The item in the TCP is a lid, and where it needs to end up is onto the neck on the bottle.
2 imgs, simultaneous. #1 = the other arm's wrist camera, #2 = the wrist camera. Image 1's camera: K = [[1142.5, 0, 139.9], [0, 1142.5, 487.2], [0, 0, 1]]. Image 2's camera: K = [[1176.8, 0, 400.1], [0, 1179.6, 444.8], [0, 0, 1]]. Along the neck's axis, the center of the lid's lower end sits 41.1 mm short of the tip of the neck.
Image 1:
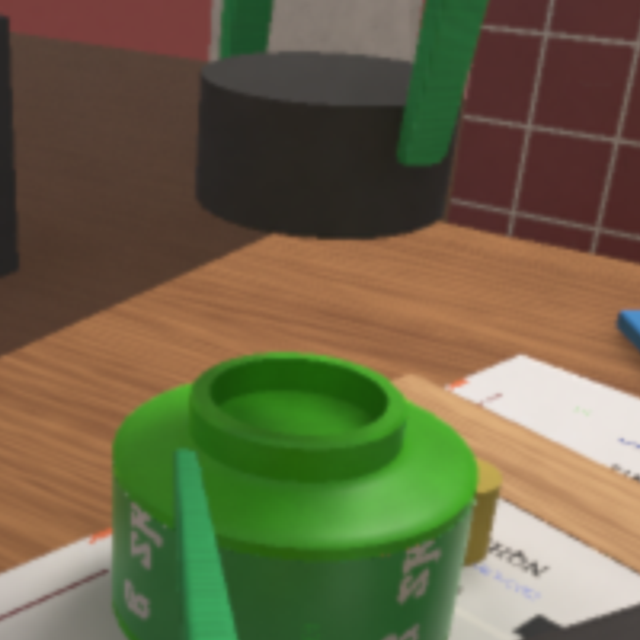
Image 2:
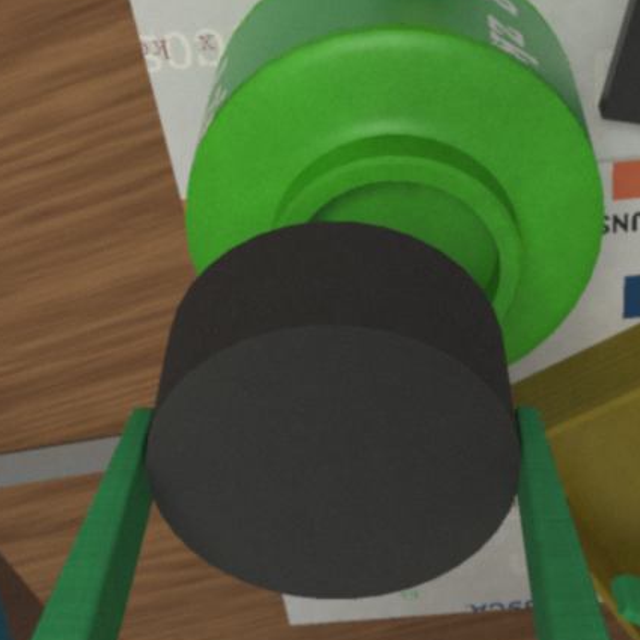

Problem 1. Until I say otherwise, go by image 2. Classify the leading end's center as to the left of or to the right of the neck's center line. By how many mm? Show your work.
Leading end at (337, 365), neck at (395, 274)
Gap along the axis ≈ 41.1 mm
Pushed straight on, it lands at (344, 232)
Its miss has a component of 52.3 px to the left
Scale that way ≈ 5.2 px/mm
Offset = 52.3 / 5.2 = 10.1 mm
=> left, 10.1 mm
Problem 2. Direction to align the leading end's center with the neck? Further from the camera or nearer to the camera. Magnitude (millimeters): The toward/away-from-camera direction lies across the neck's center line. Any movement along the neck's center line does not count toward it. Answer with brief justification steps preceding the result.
Image 2: leading end at (337, 365), neck at (395, 274)
Image 1: leading end at (318, 200), neck at (298, 393)
Let g be the gap along the axis, d the offset away from image 2's camera, and s the offset to the right in image 2
s ≈ -10.1 mm
In image 2 it looks 14.7 mm out along the axis: 0.55 g + 0.83 d + 0.03 s = 14.7
In image 1 it looks 43.0 mm out along the axis: 0.91 g - 0.28 d - 0.32 s = 43.0
Solving: g = 40.9 mm, d = -9.0 mm
=> further, 9.0 mm
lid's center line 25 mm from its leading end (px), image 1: (330, 82)
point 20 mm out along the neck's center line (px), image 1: (306, 311)
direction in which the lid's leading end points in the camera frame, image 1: [-0.02, 0.86, 0.51]
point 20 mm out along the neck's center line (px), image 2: (396, 335)
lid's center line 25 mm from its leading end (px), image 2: (334, 470)
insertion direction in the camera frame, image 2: [-0.01, -0.67, 0.75]
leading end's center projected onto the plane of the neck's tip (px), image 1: (302, 369)
